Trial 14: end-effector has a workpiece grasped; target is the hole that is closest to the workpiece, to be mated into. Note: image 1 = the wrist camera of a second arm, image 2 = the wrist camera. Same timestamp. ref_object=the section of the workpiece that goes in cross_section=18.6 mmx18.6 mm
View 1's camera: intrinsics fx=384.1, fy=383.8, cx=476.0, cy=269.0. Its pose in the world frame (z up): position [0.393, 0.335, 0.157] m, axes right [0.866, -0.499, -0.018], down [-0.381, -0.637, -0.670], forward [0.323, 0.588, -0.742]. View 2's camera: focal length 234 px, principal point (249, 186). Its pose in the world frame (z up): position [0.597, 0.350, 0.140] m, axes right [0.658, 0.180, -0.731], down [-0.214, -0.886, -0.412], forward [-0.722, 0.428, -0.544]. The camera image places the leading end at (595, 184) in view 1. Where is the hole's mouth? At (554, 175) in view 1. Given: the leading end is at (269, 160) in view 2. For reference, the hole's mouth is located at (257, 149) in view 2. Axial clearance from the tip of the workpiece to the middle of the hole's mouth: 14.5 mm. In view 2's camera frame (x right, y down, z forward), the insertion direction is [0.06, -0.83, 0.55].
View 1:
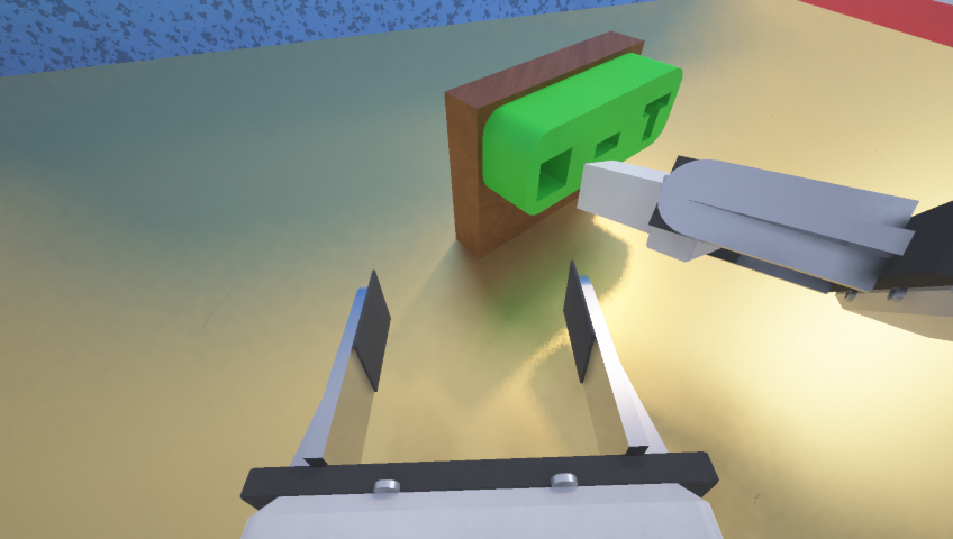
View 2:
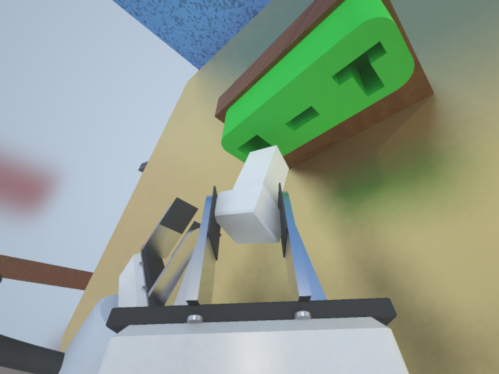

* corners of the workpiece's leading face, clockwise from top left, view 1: (584, 163), (613, 160), (604, 202), (576, 208)
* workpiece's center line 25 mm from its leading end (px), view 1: (647, 198)
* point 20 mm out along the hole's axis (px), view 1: (591, 196)
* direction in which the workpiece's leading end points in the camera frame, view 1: [-0.57, -0.39, 0.72]
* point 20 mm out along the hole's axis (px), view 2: (255, 172)
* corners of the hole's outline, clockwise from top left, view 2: (236, 148), (256, 134), (277, 149), (257, 162)
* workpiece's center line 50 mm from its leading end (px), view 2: (245, 226)
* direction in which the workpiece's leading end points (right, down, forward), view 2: [0.29, -0.71, 0.64]
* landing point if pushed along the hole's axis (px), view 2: (269, 143)
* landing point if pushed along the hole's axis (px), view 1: (569, 169)
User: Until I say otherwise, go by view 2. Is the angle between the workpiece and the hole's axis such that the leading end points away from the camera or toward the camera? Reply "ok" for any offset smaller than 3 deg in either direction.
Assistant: away
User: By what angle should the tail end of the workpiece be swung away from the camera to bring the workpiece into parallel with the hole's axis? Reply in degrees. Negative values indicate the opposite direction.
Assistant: 8.6
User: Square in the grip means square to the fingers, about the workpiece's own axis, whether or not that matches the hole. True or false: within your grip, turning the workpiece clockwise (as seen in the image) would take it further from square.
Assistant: False
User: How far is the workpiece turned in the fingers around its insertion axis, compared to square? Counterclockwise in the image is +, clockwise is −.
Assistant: 26.5°
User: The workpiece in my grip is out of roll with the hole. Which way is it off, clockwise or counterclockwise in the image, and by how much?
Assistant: Clockwise, by 15.8°.
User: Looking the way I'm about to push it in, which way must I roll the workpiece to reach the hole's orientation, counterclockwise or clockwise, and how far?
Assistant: Counterclockwise, 15.8°.
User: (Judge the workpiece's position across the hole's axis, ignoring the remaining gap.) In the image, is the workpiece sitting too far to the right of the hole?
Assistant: Yes
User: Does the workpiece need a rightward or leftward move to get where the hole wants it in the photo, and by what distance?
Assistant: Leftward, 8.3 mm
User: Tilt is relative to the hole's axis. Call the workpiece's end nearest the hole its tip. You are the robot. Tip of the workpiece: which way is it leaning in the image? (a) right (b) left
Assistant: a
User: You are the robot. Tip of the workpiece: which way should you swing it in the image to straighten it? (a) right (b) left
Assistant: b
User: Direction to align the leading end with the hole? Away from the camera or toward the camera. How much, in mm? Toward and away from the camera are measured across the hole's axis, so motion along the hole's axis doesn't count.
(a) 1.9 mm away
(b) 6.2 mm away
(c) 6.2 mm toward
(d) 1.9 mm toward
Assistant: b
